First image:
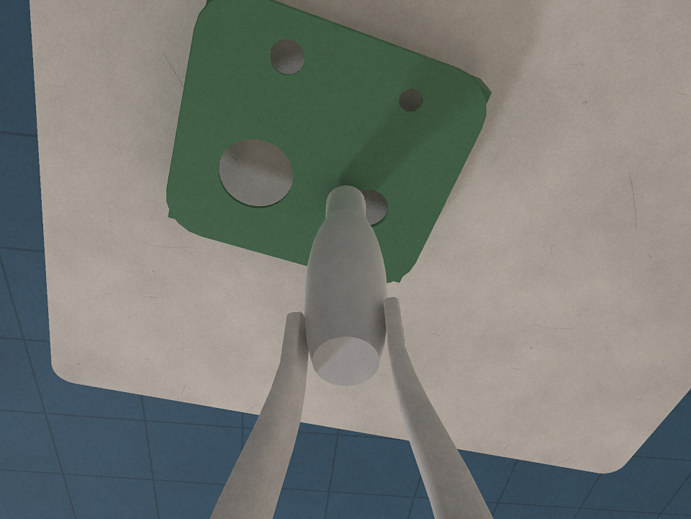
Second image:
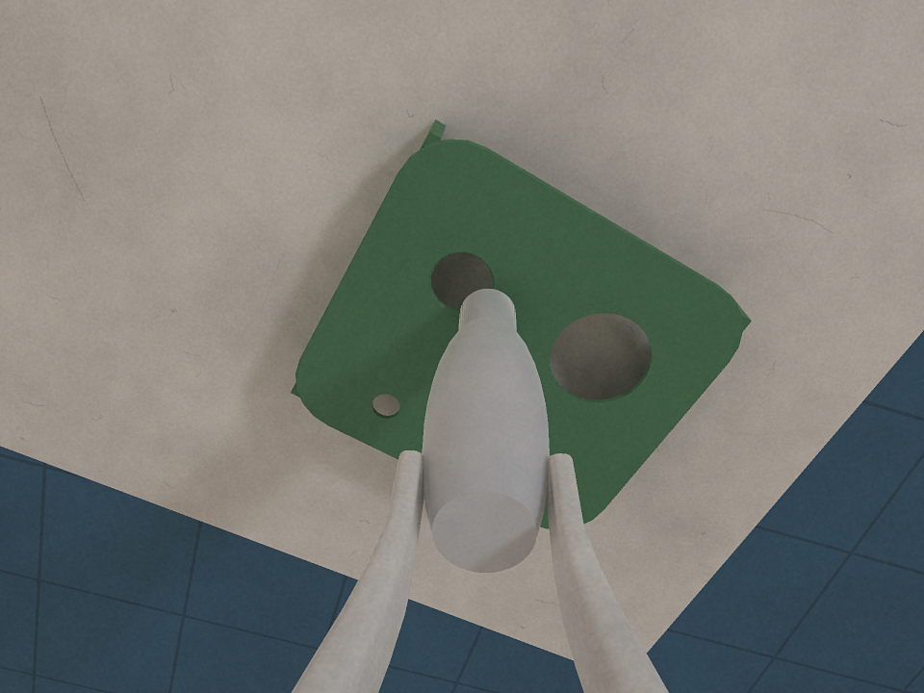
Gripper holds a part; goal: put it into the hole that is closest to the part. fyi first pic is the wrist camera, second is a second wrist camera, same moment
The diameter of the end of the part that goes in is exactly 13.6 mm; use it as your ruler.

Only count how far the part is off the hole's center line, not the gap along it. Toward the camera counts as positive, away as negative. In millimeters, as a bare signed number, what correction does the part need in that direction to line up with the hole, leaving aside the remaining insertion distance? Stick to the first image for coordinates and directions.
-5.1

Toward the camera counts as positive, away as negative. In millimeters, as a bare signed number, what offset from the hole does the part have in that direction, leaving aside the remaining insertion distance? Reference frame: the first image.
5.1

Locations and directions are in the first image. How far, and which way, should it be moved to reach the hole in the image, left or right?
7.4 mm right
